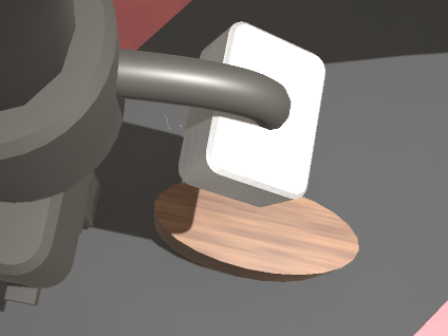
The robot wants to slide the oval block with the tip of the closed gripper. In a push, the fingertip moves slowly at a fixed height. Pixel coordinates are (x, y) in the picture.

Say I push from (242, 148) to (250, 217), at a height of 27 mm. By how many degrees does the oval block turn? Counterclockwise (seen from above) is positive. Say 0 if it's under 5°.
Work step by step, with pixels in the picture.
In the picture, it goes mostly down.
The center of mass is at (250, 232).
The push's line passes through the center of mass.
Pushing down, through the center of mass, slides it with almost no turn.
Answer: 0
